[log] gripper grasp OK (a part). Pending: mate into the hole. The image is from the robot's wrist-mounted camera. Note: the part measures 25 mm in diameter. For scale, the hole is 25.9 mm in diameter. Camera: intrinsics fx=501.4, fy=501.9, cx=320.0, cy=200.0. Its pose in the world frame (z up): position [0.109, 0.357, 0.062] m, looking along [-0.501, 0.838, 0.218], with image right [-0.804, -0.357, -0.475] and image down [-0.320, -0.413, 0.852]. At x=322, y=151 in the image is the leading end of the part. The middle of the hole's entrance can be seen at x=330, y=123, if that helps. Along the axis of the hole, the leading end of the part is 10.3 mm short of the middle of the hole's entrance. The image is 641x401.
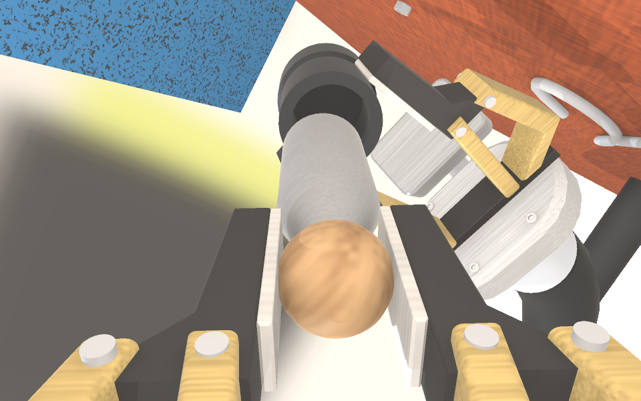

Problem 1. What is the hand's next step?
Shift the part 4 mm to the right and 5 mm toward the viewer. Then slide it straight in.

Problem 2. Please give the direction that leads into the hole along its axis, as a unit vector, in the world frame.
[-0.28, 0.95, -0.17]

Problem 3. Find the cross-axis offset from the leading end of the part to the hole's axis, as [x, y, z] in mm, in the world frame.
[0.4, -1.0, -6.3]

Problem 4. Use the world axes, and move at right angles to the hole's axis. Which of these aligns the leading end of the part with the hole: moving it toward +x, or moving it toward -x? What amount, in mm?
0 mm

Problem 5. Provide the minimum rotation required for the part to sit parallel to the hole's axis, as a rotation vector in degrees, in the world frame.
[0, 0, 0]

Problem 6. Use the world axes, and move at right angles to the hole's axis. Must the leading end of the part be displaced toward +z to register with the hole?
no

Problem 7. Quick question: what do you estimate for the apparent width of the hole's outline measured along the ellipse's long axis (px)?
79

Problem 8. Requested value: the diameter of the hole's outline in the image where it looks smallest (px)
76

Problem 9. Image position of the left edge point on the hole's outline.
x=291, y=129

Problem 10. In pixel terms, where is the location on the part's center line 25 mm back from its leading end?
x=325, y=184

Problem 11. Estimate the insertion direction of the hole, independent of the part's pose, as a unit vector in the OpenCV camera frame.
[-0.03, -0.45, 0.89]

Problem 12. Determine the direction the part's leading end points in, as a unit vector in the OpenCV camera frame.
[-0.03, -0.44, 0.90]

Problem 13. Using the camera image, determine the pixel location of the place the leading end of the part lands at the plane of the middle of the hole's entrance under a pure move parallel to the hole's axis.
x=321, y=140
